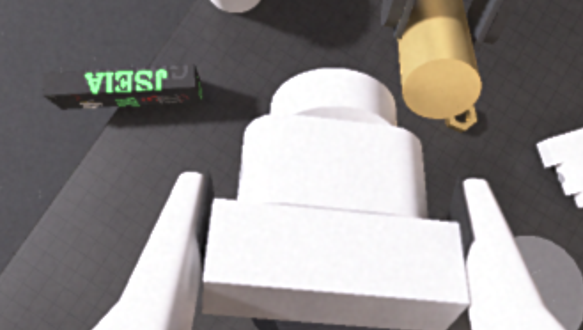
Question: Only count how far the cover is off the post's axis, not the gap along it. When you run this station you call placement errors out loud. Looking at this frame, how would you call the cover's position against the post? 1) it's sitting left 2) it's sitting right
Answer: 1
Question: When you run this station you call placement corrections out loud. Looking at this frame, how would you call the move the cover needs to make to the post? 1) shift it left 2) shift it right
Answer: 2
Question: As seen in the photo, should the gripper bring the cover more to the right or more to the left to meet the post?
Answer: It should bring it more to the right.
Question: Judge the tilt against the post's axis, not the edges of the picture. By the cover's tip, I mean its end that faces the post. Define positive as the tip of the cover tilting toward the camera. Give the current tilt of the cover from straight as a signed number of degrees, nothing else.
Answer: 10.0
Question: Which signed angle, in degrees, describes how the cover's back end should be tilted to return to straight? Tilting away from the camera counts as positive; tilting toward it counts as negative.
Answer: -10.0°
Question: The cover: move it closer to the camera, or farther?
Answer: Farther
